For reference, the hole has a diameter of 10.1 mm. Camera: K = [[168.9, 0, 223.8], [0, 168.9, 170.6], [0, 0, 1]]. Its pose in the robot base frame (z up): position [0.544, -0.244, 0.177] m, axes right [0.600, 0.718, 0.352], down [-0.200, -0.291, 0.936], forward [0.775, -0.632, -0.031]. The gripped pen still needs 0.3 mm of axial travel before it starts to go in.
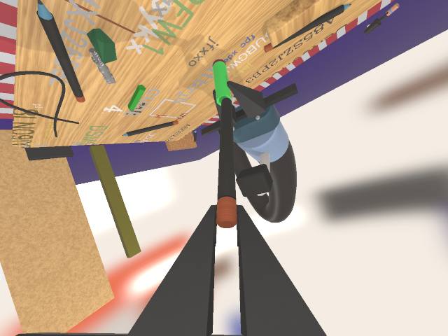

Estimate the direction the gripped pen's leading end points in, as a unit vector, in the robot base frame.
[0.67, -0.20, -0.72]

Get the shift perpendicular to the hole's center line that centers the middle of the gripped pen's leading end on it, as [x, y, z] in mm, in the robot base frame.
[1.9, -5.5, 0.9]

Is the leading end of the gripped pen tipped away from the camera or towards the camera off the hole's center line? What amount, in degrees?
away, 23 degrees

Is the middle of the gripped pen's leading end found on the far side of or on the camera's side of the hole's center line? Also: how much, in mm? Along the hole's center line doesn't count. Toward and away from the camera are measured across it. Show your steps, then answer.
Leading end at (226, 96), hole at (224, 100)
Gap along the axis ≈ 0.3 mm
Pushed straight in, it lands at (226, 96)
Its miss has a component of 3.8 px towards the camera
Scale that way ≈ 0.75 px/mm
Offset = 3.8 / 0.75 = 5.1 mm
Answer: camera's side, 5.1 mm

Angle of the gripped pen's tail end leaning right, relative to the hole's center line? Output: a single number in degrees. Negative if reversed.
-4

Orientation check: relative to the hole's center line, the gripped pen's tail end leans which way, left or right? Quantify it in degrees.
left, 4 degrees

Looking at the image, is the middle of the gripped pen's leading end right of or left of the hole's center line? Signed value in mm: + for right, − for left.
3.0

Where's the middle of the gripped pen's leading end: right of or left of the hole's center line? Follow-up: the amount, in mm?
right, 3.0 mm

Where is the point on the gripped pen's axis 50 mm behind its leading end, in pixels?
(226, 126)

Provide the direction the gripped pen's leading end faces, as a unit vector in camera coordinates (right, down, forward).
[0.01, -0.75, 0.67]

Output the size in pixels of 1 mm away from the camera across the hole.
0.7

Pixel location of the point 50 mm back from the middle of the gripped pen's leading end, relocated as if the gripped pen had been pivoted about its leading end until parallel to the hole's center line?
(233, 142)

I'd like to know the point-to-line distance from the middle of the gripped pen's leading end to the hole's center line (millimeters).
5.9 mm

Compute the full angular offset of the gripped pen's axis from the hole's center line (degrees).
23 degrees
